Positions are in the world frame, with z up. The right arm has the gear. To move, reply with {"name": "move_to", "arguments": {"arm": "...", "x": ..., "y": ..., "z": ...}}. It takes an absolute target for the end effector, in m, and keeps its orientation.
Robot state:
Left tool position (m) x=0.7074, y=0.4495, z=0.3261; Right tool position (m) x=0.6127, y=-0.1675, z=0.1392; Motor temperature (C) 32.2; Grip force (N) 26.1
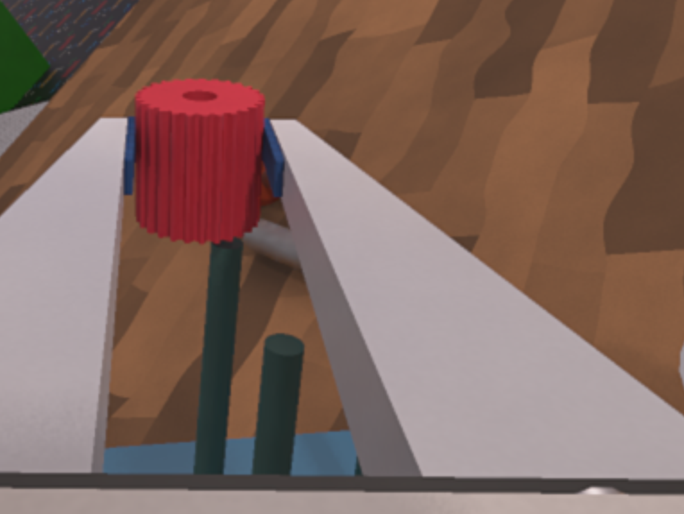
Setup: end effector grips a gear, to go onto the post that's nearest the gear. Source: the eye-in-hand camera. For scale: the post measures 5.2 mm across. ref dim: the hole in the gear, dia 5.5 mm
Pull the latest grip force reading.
26.1 N
